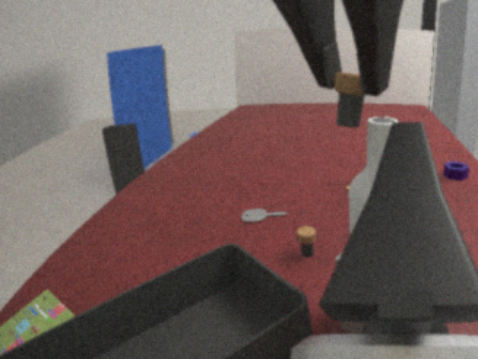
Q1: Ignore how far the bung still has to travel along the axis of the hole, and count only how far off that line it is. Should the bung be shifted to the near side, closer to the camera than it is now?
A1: No
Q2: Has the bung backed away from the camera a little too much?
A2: No
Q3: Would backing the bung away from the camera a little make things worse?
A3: No
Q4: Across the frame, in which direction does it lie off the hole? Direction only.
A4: left
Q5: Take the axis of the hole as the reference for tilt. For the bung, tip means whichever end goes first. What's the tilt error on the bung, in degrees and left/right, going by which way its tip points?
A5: 6° left
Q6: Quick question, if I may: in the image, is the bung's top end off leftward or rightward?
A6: It is off 6° rightward.
